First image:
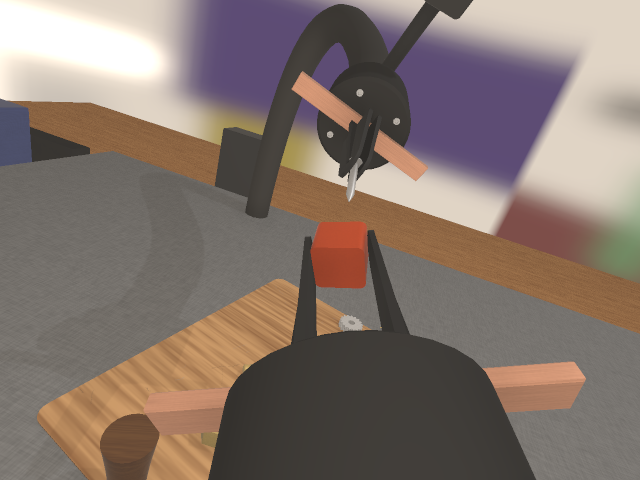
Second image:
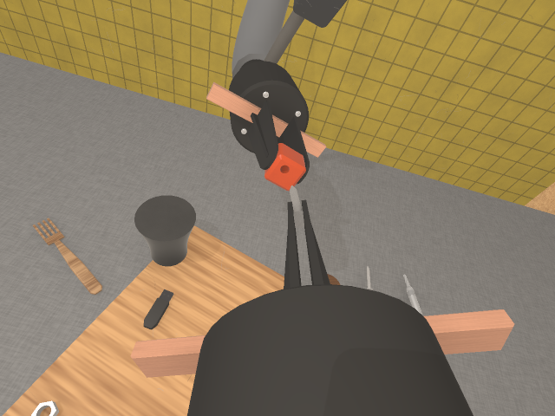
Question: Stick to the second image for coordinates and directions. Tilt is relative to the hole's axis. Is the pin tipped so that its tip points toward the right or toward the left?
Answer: Its tip points toward the left.

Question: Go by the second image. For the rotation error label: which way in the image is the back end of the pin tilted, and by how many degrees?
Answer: Right, 3.2°

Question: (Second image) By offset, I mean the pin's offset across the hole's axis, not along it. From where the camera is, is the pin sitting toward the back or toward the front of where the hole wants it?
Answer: front

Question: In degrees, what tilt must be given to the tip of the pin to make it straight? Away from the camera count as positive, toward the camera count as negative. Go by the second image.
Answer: -4.3°

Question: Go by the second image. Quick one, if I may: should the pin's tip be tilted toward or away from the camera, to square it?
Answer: Toward

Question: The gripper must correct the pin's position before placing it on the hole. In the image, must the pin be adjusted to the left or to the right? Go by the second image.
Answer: To the left

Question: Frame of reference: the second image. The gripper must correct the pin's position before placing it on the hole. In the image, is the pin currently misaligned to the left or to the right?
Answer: To the right
